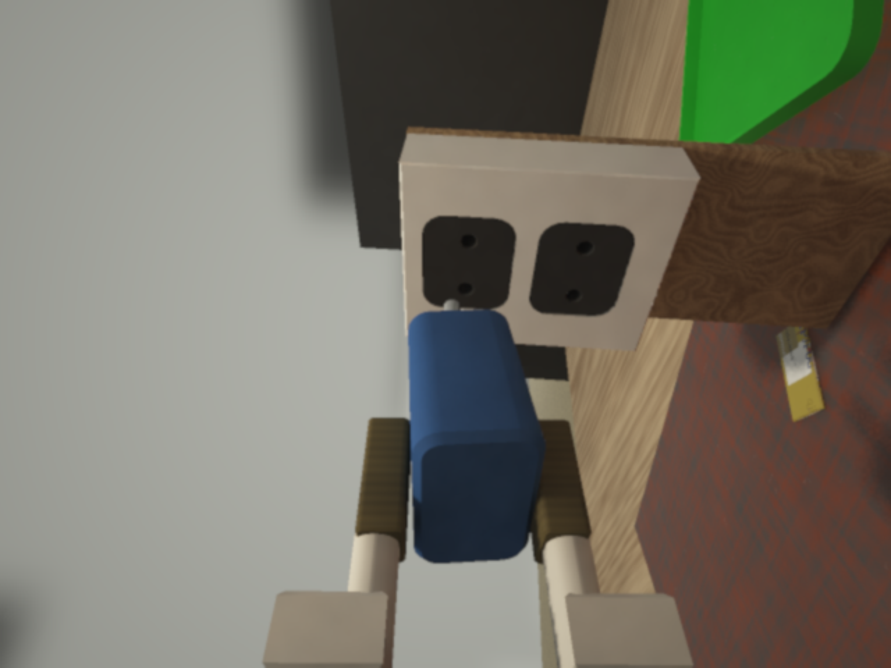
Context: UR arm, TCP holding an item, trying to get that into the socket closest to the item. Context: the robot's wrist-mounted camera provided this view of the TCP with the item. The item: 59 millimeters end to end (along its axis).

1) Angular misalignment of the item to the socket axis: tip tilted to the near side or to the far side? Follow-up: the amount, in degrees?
far side, 8.3°

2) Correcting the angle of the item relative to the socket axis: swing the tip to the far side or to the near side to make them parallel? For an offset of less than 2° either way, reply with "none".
near side

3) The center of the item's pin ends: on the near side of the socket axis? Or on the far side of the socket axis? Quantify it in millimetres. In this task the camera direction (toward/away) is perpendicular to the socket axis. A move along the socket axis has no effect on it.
far side, 1 mm

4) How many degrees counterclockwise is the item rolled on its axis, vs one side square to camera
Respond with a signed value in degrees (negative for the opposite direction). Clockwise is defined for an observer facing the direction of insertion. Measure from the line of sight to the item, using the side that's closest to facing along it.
-8.4

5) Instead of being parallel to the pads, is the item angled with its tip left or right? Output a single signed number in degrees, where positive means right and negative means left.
-4.1

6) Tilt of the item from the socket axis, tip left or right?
left

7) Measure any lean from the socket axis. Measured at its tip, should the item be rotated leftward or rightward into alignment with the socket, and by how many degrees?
Rightward, 7.9°

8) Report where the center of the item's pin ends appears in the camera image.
(450, 334)

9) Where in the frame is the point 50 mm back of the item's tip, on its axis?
(470, 472)

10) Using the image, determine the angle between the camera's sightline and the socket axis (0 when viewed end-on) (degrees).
35.7°

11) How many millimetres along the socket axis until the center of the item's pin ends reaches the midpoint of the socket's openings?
32 mm

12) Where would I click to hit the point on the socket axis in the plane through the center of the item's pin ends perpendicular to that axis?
(462, 332)

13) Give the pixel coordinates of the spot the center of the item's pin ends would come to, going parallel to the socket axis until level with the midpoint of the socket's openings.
(456, 267)
